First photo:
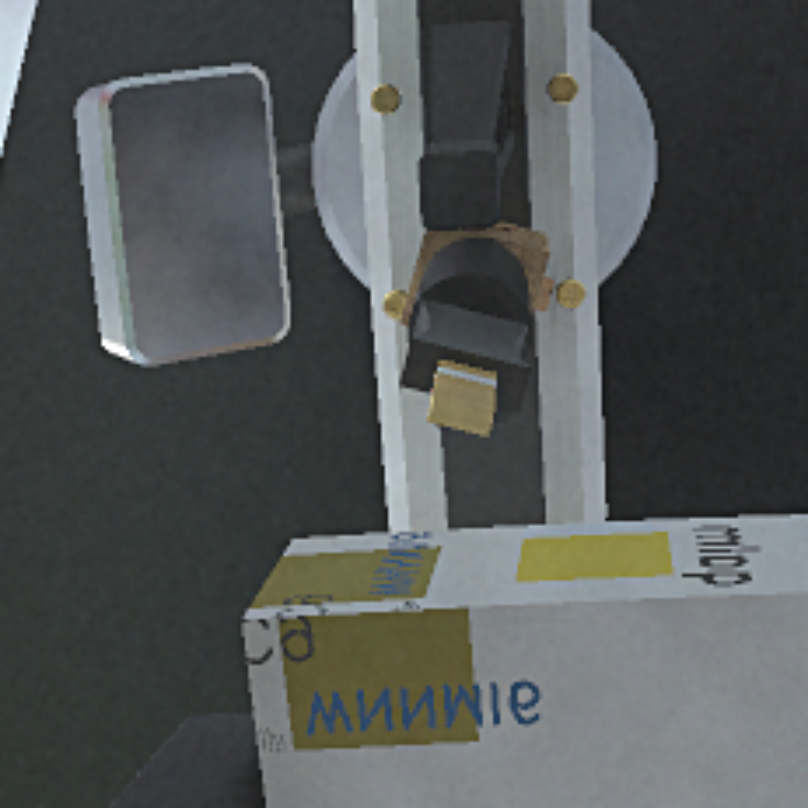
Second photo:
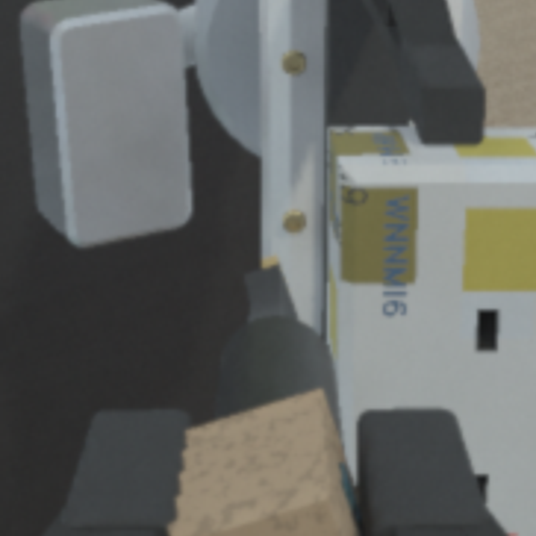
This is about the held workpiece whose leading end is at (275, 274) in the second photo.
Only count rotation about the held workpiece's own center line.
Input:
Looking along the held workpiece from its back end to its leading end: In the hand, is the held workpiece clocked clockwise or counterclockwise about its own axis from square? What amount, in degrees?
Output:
Counterclockwise, 18°
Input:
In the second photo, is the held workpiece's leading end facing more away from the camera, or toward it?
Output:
Away
